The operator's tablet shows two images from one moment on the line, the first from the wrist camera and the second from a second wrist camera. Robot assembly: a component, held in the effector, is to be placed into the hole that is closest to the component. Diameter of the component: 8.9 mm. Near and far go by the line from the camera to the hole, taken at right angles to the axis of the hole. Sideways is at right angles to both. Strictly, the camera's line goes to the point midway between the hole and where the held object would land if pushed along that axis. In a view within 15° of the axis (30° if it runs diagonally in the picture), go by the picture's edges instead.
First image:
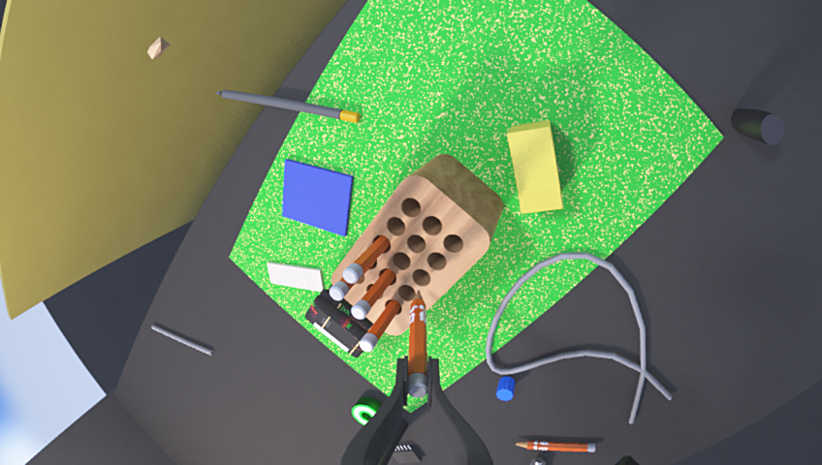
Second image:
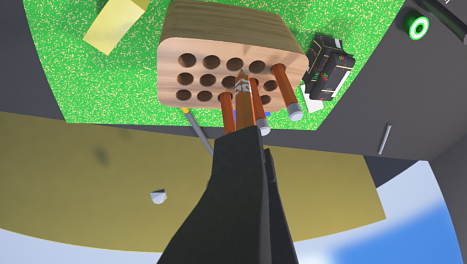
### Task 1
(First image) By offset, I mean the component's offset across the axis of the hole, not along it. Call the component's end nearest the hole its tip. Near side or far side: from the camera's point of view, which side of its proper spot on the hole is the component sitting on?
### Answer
Far side
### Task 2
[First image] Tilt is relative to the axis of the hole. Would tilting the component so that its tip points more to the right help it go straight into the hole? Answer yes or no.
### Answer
yes
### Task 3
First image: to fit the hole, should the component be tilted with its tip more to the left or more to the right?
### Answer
right
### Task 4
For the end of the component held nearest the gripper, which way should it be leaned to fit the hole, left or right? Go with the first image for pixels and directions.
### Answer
left
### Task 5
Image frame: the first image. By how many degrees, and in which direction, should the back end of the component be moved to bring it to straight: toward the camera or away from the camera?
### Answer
8.7°, away from the camera
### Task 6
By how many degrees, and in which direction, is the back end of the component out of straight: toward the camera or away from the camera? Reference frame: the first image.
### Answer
8.7°, toward the camera
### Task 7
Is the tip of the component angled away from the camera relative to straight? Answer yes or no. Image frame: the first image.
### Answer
yes
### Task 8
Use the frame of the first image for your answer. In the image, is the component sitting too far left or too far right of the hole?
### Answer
Right
